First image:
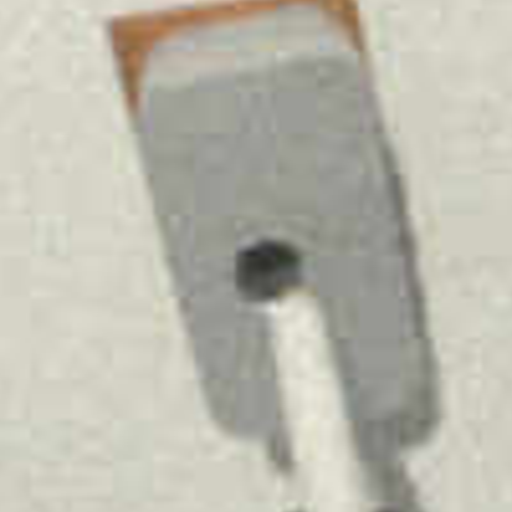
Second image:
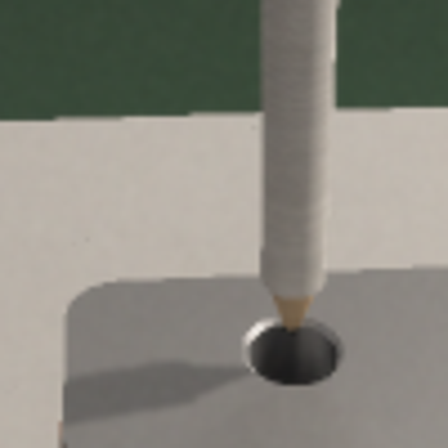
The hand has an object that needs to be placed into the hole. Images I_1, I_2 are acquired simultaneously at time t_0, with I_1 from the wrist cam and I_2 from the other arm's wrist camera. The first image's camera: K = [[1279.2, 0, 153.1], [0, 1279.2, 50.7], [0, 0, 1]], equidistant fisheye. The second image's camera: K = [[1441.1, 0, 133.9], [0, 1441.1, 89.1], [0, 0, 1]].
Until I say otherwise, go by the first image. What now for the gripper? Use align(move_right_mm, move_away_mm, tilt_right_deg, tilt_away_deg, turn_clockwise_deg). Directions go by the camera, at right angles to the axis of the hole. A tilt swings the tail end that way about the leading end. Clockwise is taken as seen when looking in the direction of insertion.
align(-3.1, -0.5, -2, -1, 0)
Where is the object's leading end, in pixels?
(290, 289)
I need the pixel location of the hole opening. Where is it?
(271, 275)
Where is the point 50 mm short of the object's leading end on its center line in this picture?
(324, 451)
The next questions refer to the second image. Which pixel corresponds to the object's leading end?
(291, 337)
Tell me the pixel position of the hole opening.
(292, 349)
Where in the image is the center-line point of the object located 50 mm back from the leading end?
(298, 50)
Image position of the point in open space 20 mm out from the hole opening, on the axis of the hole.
(297, 245)
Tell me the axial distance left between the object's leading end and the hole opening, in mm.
5 mm
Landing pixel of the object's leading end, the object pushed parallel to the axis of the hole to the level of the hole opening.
(290, 364)
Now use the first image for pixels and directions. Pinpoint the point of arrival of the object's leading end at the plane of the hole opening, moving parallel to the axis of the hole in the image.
(288, 275)
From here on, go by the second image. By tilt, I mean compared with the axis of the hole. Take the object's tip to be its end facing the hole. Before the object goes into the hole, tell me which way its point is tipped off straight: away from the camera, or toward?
Away
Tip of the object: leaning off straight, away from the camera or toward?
Away
